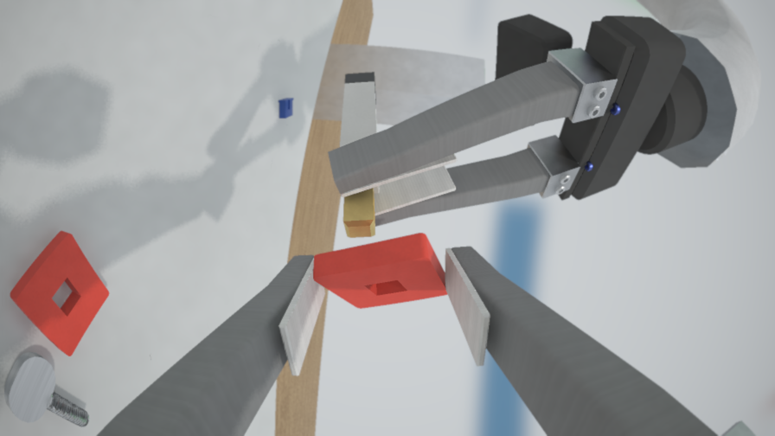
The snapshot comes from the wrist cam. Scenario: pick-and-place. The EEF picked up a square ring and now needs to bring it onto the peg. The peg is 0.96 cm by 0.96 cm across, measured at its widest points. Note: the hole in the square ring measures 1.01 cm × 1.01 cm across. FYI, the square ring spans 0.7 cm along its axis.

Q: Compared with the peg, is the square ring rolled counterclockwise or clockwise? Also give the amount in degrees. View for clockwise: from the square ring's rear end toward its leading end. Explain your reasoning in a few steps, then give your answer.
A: Across its leading end, its midline runs from [338, 275] to [437, 256]
Matched to the peg, that would run from [332, 268] to [437, 263]
So it's rolled about 18° counterclockwise
Final answer: 18° counterclockwise

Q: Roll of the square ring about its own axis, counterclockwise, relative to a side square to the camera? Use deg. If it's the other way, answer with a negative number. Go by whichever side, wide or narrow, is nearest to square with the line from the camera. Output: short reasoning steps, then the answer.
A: Across its leading end, its midline runs from [338, 275] to [437, 256]
Square to the camera, that would run from [332, 268] to [437, 263]
So it's rolled about 18° counterclockwise
Final answer: +18

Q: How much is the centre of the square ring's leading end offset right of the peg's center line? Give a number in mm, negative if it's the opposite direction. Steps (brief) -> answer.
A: Leading end at [385, 266], peg at [359, 232]
Gap along the axis ≈ 11.4 mm
Pushed straight on, it lands at [383, 234]
Its miss has a component of 23.7 px right
Scale that way ≈ 3.12 px/mm
Offset = 23.7 / 3.12 = 7.6 mm
Final answer: +7.6

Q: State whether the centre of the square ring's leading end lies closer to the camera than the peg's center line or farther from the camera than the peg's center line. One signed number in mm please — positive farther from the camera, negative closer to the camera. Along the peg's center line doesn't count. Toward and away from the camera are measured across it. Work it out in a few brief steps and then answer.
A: Leading end at [385, 266], peg at [359, 232]
Gap along the axis ≈ 11.4 mm
Pushed straight on, it lands at [383, 234]
Its miss has a component of 2.9 px farther from the camera
Scale that way ≈ 1.58 px/mm
Offset = 2.9 / 1.58 = 1.8 mm
Final answer: +1.8

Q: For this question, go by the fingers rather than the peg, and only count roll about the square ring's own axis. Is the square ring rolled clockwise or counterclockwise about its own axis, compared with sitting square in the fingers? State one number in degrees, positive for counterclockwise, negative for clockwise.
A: +18

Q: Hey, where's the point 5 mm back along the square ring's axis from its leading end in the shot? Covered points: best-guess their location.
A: [386, 281]

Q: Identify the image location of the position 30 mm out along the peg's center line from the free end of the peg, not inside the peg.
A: [361, 324]

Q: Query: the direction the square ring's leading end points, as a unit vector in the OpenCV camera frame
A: [-0.05, -0.84, 0.54]

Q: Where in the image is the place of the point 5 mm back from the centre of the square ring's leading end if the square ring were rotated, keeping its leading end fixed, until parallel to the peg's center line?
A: [386, 281]

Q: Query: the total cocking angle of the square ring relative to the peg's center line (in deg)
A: 1
